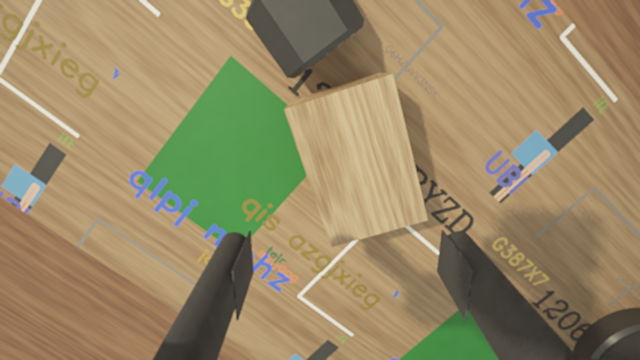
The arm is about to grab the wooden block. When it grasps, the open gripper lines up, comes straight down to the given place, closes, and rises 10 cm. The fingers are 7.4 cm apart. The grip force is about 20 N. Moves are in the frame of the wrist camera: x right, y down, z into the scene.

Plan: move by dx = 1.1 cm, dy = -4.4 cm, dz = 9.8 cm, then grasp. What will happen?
A finger hits the wooden block on the way in.

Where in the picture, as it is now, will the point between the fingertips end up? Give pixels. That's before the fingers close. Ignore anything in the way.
[350, 157]

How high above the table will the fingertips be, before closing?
1.3 cm
